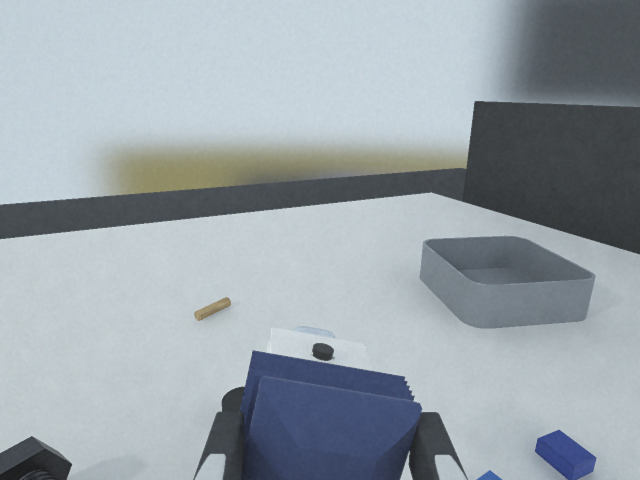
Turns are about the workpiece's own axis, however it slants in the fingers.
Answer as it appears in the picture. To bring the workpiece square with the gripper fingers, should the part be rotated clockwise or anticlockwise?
Anticlockwise
